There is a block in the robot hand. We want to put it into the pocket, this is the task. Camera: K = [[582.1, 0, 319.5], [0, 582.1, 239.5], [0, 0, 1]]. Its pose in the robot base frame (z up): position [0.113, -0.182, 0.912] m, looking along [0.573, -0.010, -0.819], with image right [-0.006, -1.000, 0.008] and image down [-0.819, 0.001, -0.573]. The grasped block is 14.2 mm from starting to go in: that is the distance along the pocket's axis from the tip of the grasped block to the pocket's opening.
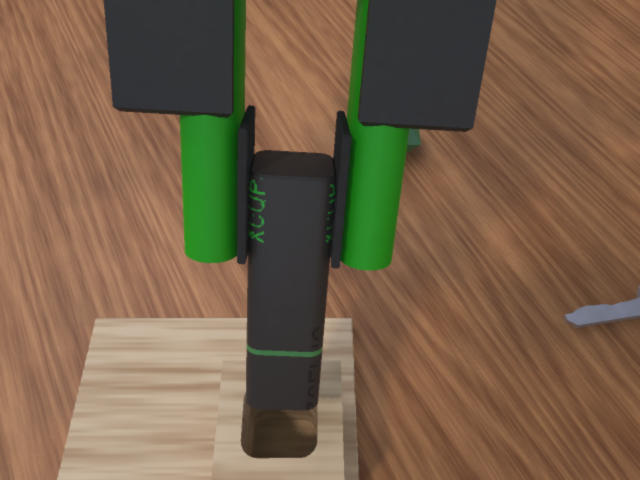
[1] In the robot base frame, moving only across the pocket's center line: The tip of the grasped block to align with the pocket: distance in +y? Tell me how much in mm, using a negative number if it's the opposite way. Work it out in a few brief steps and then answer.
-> Move right ≈ -1.9 mm, along [0.16, -0.99, 0.00]
Move away from the camera ≈ -3.5 mm, along [0.99, 0.16, 0.00]
y: -1.9 × -0.99 + -3.5 × 0.16 = 1.3 mm
Answer: 1.3

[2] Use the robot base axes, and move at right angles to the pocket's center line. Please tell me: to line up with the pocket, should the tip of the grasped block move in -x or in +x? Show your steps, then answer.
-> Move right ≈ -1.9 mm, along [0.16, -0.99, 0.00]
Move away from the camera ≈ -3.5 mm, along [0.99, 0.16, 0.00]
x: -1.9 × 0.16 + -3.5 × 0.99 = -3.8 mm
Answer: -x

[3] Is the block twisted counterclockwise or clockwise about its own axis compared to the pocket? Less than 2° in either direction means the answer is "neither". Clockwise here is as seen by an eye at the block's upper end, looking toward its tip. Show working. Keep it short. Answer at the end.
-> Across its tip, its midline runs from (249, 385) to (315, 388)
Matched to the pocket, that would run from (249, 385) to (315, 388)
So it's rolled about 0°
Answer: neither

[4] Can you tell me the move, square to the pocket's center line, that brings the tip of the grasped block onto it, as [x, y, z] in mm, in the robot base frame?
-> [-3.8, 1.3, 0.0]

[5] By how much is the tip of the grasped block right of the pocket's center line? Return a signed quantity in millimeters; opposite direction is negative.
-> 1.9

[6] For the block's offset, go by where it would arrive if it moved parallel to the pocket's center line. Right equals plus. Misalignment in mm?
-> 1.9 mm

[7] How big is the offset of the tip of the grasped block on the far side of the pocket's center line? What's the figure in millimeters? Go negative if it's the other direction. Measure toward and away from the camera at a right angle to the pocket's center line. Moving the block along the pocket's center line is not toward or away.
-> 3.5

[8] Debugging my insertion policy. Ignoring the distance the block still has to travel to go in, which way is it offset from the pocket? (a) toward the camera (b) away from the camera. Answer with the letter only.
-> b

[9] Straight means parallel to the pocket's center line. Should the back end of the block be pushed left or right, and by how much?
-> Left, 8°

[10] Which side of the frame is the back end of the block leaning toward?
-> Right

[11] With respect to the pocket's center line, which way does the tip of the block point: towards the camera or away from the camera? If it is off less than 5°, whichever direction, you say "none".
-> towards

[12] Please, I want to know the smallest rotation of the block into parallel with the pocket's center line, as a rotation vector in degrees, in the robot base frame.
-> [-4, -29, 0]

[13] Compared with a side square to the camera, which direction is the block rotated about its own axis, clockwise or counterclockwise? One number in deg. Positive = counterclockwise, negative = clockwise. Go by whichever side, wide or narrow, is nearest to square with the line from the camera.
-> 0
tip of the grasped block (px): (282, 387)
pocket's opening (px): (279, 419)
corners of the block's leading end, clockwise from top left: (252, 365), (314, 367), (315, 411), (247, 408)
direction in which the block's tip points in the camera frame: [-0.07, 0.90, 0.43]
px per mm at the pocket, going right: 3.6
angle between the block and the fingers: 0°
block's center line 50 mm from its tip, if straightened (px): (270, 290)
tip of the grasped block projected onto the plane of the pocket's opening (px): (284, 405)
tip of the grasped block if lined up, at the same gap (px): (277, 401)
